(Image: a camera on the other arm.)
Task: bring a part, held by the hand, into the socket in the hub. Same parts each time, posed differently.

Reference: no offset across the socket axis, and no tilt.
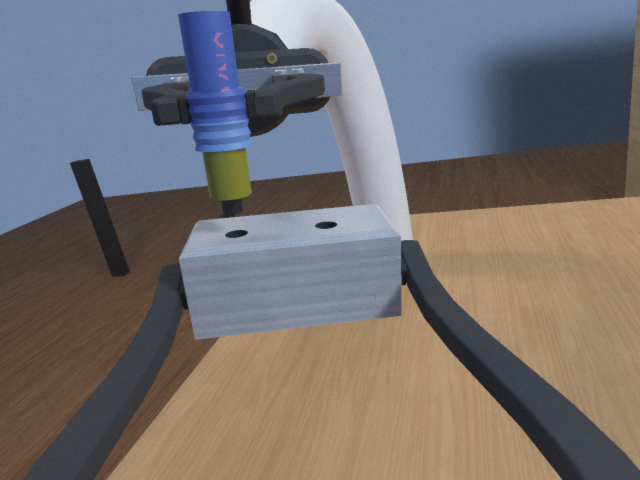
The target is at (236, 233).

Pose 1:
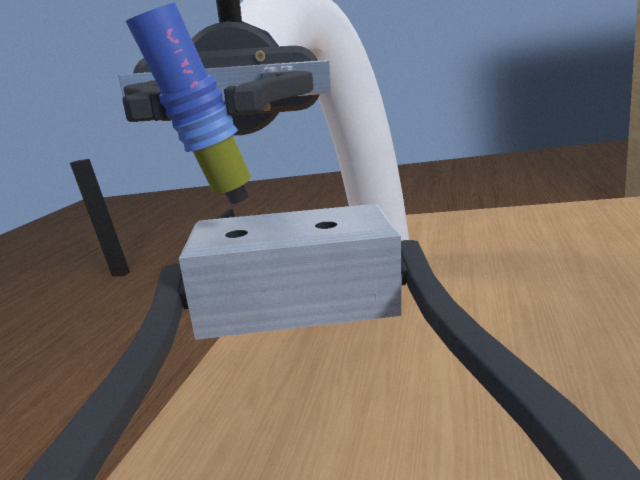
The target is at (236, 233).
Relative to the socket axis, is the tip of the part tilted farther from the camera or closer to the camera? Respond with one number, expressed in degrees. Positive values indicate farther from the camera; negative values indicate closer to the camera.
5
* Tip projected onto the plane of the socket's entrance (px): (243, 230)

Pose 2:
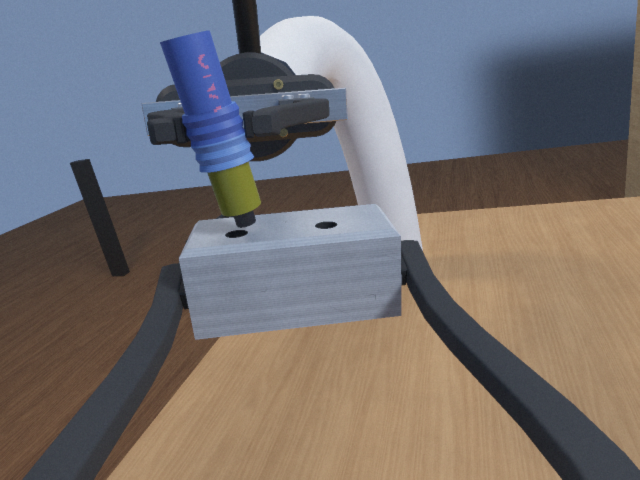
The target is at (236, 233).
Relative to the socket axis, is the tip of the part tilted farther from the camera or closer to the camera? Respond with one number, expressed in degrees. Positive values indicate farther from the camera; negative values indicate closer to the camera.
2
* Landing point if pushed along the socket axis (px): (247, 232)

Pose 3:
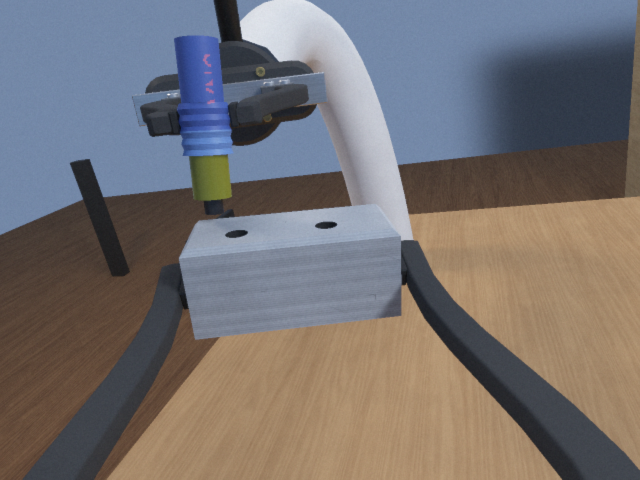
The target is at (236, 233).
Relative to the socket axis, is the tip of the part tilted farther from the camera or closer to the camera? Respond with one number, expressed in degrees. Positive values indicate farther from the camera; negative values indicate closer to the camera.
-7
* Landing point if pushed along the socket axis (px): (215, 221)

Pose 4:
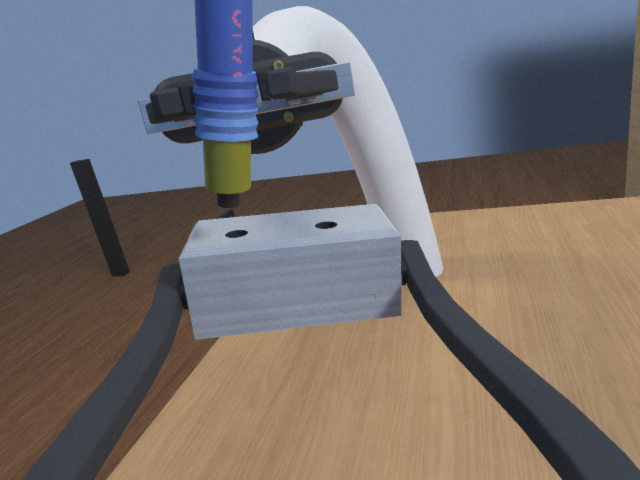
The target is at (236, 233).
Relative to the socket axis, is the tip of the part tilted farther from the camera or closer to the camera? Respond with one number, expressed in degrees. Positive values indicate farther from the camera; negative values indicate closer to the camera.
6
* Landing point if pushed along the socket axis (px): (234, 244)

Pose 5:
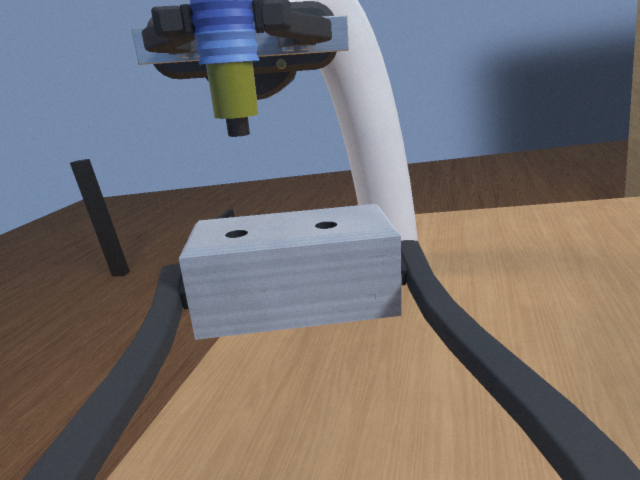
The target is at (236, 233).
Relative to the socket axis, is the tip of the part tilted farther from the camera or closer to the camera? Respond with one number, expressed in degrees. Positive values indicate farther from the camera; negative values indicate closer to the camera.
0
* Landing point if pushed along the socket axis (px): (252, 232)

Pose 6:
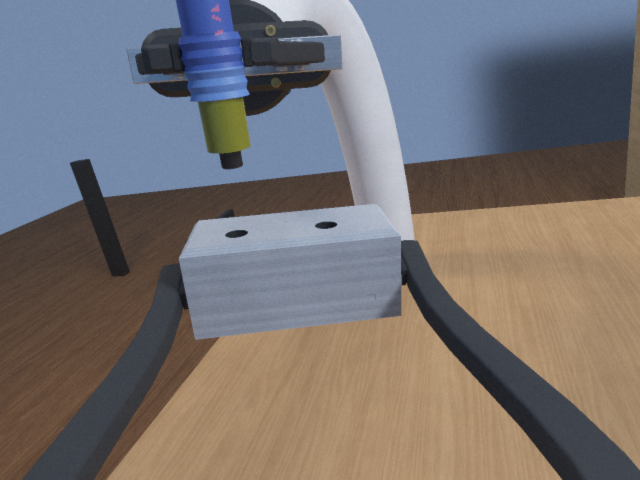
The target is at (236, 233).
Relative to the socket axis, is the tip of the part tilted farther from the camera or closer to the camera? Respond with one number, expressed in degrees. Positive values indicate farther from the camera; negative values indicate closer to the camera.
2
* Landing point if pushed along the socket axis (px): (242, 233)

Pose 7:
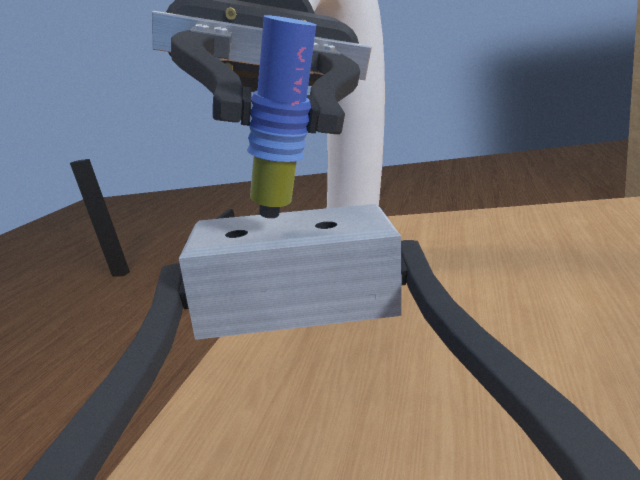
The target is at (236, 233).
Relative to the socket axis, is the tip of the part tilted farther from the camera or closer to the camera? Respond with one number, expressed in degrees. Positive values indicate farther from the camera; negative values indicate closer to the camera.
10
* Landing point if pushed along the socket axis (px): (271, 231)
